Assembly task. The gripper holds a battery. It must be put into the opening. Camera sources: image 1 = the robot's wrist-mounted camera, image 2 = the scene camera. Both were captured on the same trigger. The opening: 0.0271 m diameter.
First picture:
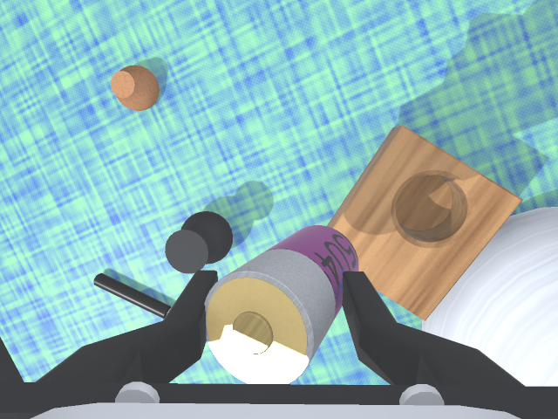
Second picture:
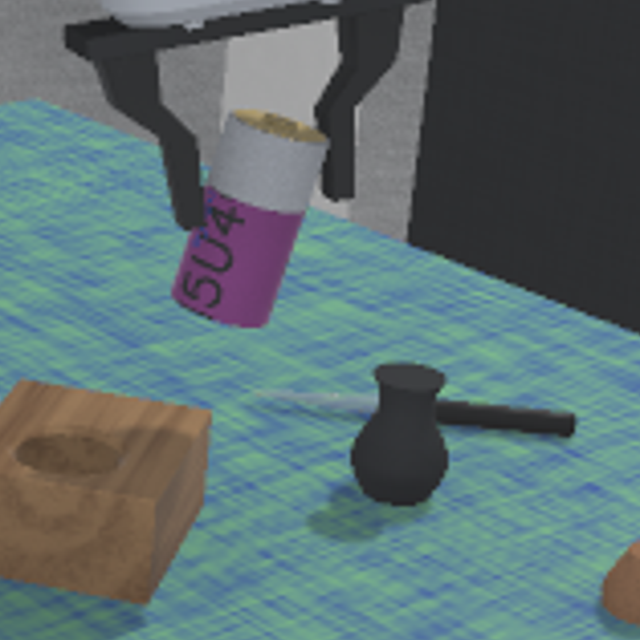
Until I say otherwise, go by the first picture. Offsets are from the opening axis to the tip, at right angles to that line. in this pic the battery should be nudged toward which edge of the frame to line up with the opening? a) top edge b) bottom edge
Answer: a

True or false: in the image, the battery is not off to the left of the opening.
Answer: False

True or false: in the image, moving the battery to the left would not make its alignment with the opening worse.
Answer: False

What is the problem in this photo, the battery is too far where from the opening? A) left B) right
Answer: A

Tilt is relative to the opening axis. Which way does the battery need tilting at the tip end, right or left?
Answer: Left
